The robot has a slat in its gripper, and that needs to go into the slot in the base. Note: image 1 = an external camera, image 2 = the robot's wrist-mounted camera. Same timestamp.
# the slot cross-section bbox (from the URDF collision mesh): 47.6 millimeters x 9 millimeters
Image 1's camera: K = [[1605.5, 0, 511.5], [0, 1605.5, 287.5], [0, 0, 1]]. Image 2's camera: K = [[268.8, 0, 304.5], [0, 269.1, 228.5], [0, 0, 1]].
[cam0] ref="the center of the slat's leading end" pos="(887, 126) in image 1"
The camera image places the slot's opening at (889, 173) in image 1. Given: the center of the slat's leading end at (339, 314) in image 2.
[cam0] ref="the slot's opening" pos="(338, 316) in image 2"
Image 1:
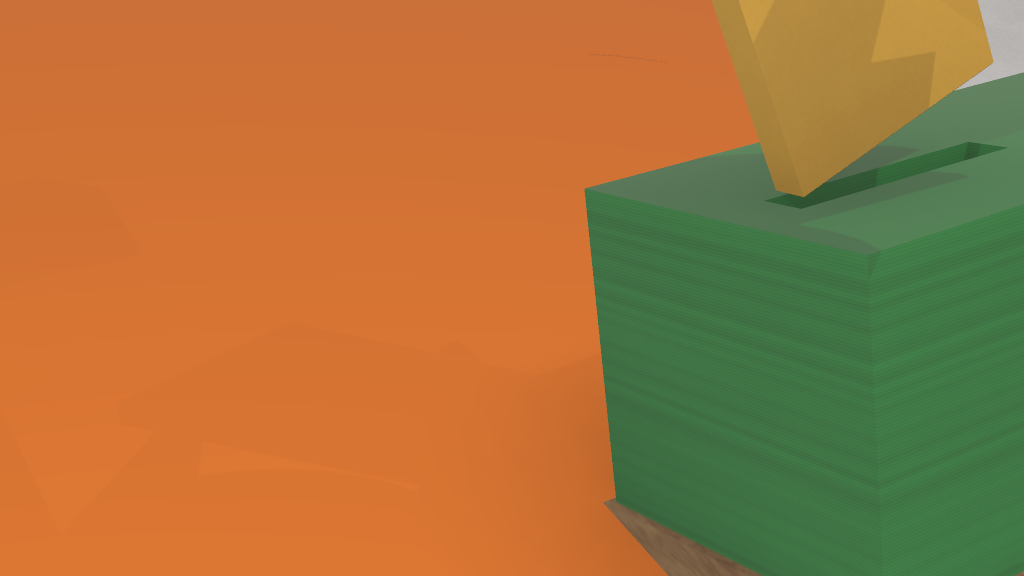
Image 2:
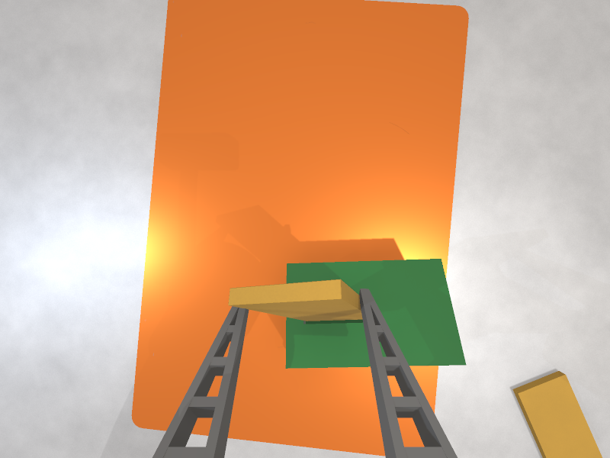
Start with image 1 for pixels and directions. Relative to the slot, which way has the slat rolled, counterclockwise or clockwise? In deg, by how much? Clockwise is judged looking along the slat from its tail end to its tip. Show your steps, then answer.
Across its tip, its midline runs from (790, 194) to (978, 61)
Matched to the slot, that would run from (792, 195) to (976, 61)
So it's rolled about 1° clockwise
Answer: 1° clockwise
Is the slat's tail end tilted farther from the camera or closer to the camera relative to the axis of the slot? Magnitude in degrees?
13° closer
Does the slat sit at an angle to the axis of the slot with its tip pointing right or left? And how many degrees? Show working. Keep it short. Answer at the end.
Tip at (887, 126)
20 mm back along its center line: (855, 17)
If it were straight, that would be at (881, 5)
The difference has a component of 27.1 px left
At about 6.35 px/mm, that's 27.1 / 6.35 = 4.3 mm
Its tail end leans asin(4.3 / 20) = 12° that way, so its tip points right
Answer: 12° right
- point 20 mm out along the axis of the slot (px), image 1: (884, 54)
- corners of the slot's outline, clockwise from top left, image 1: (763, 200), (968, 141), (1008, 147), (801, 208)
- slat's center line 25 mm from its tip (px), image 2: (328, 310)
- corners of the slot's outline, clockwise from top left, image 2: (303, 310), (372, 308), (374, 322), (303, 324)
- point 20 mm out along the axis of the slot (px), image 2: (340, 312)
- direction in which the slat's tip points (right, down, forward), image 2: [0.35, 0.37, 0.86]
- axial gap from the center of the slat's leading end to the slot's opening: 8.1 mm
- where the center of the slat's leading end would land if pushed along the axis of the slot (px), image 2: (338, 316)
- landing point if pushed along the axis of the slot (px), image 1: (889, 173)
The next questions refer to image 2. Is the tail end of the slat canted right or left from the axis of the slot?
left
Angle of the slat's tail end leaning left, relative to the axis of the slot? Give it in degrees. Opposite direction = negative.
18
